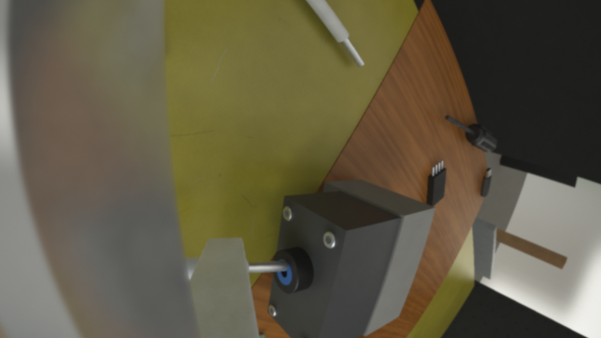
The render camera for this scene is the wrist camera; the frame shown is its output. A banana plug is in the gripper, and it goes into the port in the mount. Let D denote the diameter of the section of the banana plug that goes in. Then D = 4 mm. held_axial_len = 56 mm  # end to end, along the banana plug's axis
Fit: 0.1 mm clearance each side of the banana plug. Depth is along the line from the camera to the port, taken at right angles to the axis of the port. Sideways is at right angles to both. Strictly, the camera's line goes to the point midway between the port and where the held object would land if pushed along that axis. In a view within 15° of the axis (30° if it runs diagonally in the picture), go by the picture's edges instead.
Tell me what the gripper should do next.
Tilt the banana plug's back end 7 deg down in the image and 6 deg farther from the camera, pivoting on its leading end. Shift the banana plug 2.3 mm down in the image and 2.8 mm farther from the camera. Then guide it straight in.

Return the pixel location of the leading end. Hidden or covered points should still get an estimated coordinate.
[285, 265]

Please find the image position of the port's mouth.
[284, 272]

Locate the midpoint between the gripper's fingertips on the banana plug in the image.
[227, 259]

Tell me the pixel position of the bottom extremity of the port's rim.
[285, 277]

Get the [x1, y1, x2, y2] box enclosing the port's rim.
[280, 266, 287, 277]

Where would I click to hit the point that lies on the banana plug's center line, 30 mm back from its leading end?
[211, 268]

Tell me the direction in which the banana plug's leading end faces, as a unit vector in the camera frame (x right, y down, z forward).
[0.84, 0.14, 0.52]

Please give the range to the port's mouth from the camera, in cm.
11.4 cm

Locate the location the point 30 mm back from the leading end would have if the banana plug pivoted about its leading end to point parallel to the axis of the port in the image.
[209, 280]

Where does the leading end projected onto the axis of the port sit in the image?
[283, 272]

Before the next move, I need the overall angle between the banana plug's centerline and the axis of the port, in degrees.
10 deg
